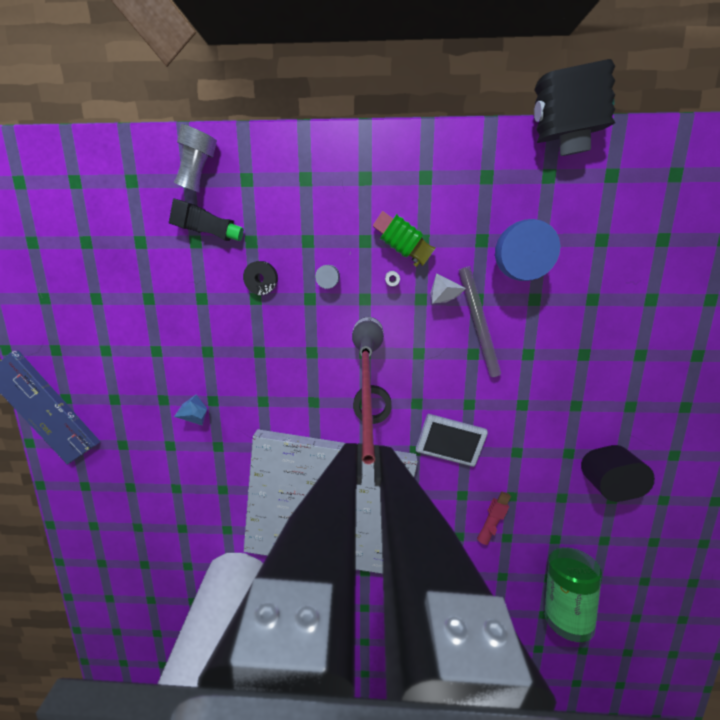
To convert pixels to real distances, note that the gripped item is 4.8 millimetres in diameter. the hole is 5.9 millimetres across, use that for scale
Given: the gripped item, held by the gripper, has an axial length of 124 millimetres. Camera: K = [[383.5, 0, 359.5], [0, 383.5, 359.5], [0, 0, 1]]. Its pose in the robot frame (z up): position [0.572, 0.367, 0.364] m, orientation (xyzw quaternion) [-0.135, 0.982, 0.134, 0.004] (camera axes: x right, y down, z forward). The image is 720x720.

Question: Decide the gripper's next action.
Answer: Swing the gripped item's back end 2° left and 5° up in the image, pivoting on its tip. Then push it straight in.

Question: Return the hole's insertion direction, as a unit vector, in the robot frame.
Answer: [0.00, 0.00, -1.00]

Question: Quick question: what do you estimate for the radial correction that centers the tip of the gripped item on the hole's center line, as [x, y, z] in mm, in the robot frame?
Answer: [0.0, -0.4, 0.0]

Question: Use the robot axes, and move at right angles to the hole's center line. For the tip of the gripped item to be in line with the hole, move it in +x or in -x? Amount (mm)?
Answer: 0.0 mm

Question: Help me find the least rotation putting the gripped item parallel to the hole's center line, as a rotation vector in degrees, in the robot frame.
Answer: [4, 4, 0]
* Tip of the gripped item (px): (365, 354)
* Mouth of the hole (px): (365, 352)
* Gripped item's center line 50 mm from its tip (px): (366, 383)
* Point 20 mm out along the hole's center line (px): (364, 359)
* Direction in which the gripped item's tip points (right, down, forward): [0.00, -0.34, 0.94]

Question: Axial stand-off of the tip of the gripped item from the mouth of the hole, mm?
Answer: Hard to tell when looking along the axis: about 0 to 9 mm. A look from the side would settle it.
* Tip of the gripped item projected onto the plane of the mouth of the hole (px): (365, 352)
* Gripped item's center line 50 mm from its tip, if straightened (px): (362, 376)
